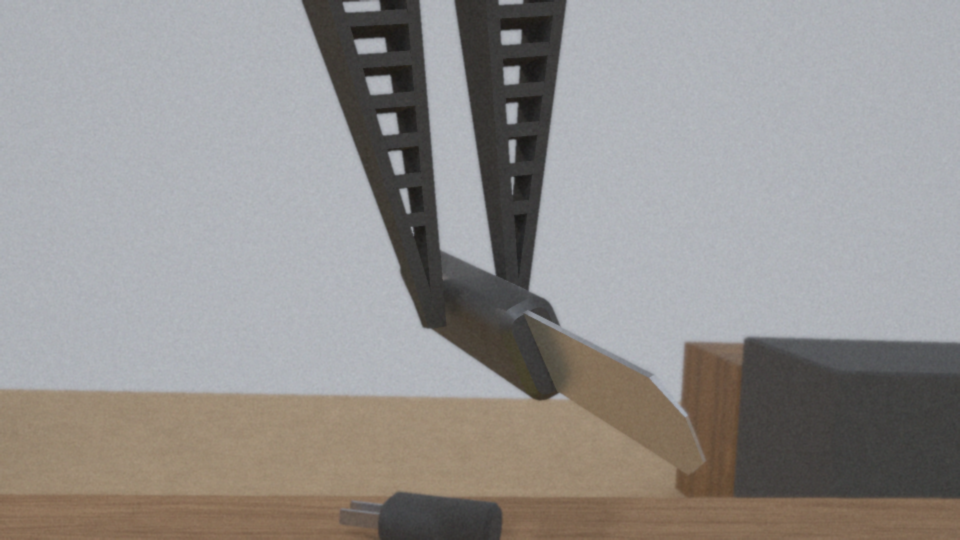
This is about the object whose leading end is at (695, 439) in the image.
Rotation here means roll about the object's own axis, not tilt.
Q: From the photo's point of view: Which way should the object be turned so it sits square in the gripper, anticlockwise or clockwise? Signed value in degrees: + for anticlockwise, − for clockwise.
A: -21
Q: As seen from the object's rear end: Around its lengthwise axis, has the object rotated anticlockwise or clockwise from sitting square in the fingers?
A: clockwise
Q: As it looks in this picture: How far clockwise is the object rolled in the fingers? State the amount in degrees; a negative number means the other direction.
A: -21
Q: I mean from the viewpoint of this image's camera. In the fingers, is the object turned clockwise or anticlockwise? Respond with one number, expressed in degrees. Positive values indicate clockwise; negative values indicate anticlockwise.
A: -21
